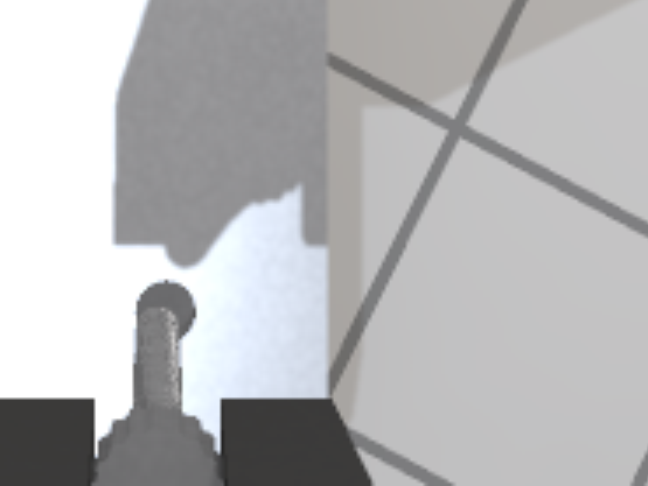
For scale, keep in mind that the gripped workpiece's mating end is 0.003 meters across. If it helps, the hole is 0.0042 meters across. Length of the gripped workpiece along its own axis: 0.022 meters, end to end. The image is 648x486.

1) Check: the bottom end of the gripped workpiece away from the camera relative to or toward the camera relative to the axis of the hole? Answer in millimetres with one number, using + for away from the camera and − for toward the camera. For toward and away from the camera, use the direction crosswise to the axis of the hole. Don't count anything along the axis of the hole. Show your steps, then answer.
Leading end at (157, 328), hole at (165, 311)
Gap along the axis ≈ 7.6 mm
Pushed straight in, it lands at (157, 284)
Its miss has a component of 27.1 px toward the camera
Scale that way ≈ 14.9 px/mm
Offset = 27.1 / 14.9 = 1.8 mm
Final answer: -1.8

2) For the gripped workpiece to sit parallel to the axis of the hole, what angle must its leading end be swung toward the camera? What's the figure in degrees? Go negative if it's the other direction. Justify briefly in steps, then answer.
If it were straight, the gripped workpiece would be seen about 21° from end-on
It's seen about 21° from end-on
Its rear end leans 21 - 21 = 0°
Final answer: 0
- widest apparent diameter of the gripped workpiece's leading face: 47 px
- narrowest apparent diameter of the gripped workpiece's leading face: 45 px
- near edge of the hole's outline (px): (165, 280)
